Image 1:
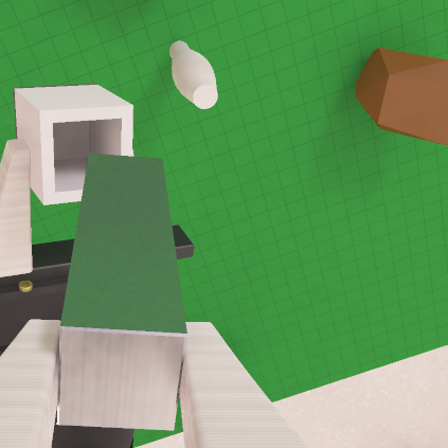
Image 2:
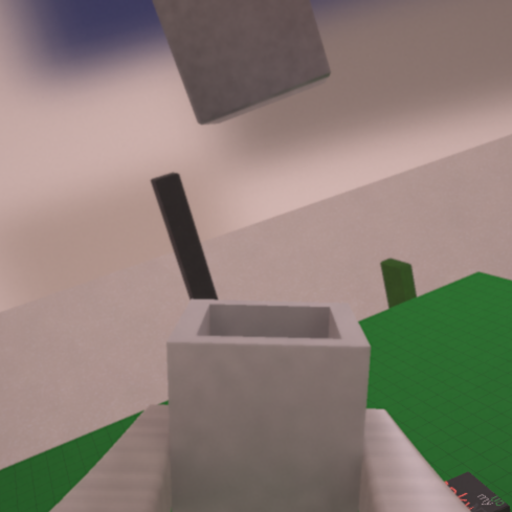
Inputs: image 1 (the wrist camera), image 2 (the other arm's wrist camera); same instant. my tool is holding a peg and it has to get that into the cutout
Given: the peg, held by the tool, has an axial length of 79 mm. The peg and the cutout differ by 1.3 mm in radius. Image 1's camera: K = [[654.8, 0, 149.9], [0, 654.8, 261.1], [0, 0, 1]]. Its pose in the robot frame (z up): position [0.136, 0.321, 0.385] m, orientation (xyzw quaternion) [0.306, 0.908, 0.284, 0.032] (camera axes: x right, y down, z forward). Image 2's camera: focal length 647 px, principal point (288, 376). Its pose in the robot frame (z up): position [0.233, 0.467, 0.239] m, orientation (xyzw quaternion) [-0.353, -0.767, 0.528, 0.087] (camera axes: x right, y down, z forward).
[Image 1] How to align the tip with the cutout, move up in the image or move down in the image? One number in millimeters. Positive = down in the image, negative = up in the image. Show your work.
Tip at (123, 189), cutout at (88, 155)
Gap along the axis ≈ 31.8 mm
Pushed straight in, it lands at (85, 155)
Its miss has a component of 0.4 px up in the image
Scale that way ≈ 3.27 px/mm
Offset = 0.4 / 3.27 = 0.1 mm
Final answer: +0.1

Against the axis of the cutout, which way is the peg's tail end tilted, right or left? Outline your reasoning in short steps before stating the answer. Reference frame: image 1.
Tip at (123, 189)
50 mm back along its center line: (121, 287)
If it were straight, that would be at (214, 272)
The difference has a component of 87.7 px left
At about 4.88 px/mm, that's 87.7 / 4.88 = 18.0 mm
Its tail end leans asin(18.0 / 50) = 21° that way, so its tip points right
Final answer: left

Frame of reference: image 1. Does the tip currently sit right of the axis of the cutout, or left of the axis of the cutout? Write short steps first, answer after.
Tip at (123, 189), cutout at (88, 155)
Gap along the axis ≈ 31.8 mm
Pushed straight in, it lands at (85, 155)
Its miss has a component of 2.9 px left
Scale that way ≈ 3.25 px/mm
Offset = 2.9 / 3.25 = 0.9 mm
Final answer: left

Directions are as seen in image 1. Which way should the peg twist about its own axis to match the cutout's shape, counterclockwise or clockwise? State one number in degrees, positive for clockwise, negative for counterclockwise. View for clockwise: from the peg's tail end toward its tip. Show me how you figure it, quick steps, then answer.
Across its tip, its midline runs from (87, 186) to (158, 192)
Matched to the cutout, that would run from (87, 188) to (159, 190)
So it's rolled about 3° clockwise
Final answer: -3

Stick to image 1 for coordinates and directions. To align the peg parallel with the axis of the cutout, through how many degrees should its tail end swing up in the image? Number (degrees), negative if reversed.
+1
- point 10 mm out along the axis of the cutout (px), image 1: (99, 165)
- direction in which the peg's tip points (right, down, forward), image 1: [-0.03, -0.46, 0.89]
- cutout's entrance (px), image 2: (269, 319)
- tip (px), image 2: (268, 102)
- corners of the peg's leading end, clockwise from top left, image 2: (198, 125), (331, 75), (327, 82), (216, 124)
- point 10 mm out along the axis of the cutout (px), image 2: (270, 256)
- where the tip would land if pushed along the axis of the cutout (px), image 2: (264, 319)
